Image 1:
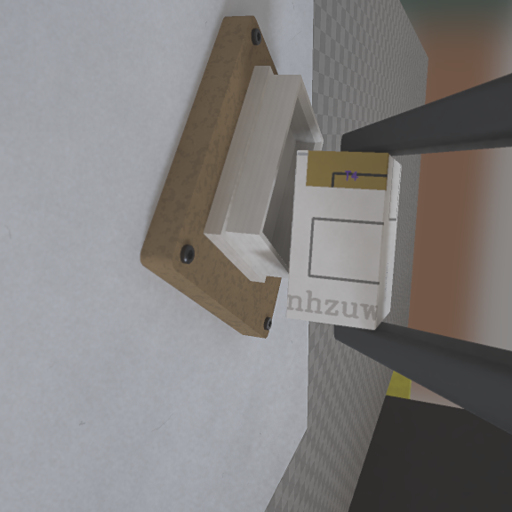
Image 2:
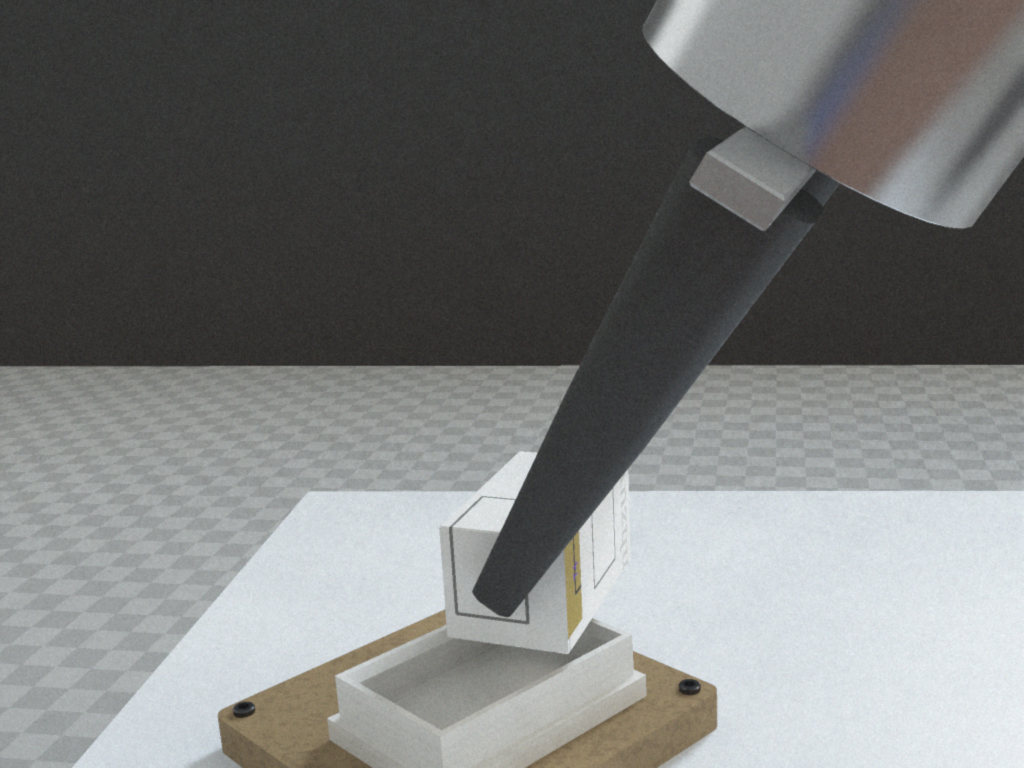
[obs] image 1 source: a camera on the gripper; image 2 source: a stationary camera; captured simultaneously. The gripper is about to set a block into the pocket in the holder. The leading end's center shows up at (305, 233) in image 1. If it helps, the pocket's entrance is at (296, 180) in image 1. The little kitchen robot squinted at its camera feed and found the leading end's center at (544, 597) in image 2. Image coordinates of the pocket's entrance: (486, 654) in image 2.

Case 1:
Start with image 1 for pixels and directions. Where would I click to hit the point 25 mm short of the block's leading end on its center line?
(383, 240)

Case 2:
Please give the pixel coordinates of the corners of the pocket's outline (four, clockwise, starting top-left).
(301, 91), (320, 143), (292, 265), (266, 228)

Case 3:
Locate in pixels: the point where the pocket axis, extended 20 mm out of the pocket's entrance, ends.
(354, 183)

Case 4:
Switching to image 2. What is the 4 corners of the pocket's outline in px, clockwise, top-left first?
(357, 675), (522, 598), (610, 635), (442, 723)

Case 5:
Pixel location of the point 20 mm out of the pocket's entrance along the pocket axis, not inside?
(480, 573)

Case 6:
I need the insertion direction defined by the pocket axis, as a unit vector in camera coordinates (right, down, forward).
[0.06, 0.96, 0.28]

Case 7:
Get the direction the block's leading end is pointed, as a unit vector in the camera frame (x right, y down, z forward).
[0.05, 0.96, 0.29]

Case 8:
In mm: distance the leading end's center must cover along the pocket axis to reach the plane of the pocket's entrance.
7 mm

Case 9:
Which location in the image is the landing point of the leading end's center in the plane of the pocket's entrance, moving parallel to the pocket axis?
(545, 624)

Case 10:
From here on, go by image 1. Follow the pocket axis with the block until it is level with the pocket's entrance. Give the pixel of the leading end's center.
(284, 231)

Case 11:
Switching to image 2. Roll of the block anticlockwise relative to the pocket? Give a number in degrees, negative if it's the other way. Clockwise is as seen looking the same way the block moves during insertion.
+26

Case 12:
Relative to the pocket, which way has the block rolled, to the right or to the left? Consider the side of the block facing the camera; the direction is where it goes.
right

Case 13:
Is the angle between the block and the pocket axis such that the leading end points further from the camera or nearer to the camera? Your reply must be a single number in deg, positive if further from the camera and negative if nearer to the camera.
+1

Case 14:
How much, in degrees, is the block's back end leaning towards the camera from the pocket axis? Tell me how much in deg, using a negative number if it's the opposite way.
+1

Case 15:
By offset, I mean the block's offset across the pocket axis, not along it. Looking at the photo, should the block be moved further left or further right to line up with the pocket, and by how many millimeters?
Further left, 14 mm

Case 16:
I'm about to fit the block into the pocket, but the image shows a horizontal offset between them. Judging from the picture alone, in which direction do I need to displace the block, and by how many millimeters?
Left, 14 mm.

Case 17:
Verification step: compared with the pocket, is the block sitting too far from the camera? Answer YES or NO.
YES

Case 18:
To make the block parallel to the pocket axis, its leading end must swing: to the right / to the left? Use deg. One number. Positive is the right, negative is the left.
0
